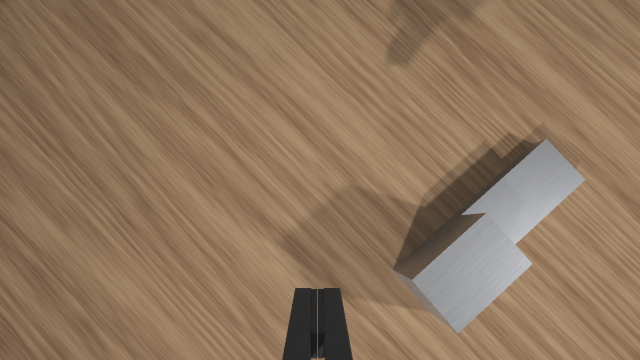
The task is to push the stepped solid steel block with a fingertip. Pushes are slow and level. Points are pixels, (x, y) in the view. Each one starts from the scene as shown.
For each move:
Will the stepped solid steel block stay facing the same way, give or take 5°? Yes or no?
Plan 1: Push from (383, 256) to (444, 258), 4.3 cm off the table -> No
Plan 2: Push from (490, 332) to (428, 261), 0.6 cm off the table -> No
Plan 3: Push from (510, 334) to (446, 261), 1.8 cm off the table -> No
